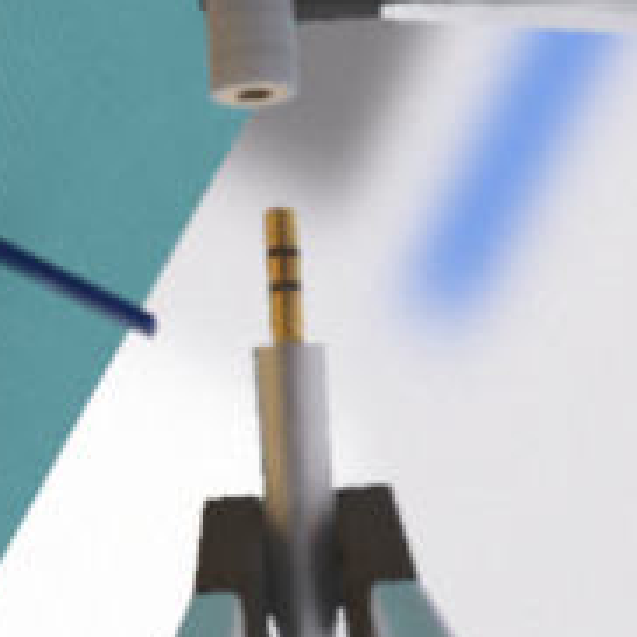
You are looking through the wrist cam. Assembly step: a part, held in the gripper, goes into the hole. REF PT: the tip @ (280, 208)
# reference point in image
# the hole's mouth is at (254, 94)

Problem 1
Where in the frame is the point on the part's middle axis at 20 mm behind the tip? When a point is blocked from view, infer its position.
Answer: (292, 404)
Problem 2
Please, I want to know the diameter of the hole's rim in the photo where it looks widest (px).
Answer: 38
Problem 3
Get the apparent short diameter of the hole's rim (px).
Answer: 11
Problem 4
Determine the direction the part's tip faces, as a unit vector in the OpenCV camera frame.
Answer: [-0.05, -0.99, 0.13]
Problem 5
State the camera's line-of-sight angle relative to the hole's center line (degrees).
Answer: 74
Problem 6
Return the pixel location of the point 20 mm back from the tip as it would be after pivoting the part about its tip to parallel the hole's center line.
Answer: (292, 404)
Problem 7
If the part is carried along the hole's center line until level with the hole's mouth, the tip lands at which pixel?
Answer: (273, 109)
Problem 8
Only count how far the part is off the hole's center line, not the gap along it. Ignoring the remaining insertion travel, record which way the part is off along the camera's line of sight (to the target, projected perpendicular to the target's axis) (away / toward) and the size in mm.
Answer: Away, 5.9 mm
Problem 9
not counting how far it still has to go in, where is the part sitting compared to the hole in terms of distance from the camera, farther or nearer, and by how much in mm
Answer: farther, 5.9 mm
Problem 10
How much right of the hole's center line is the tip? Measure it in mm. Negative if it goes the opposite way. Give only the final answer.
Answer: 1.9
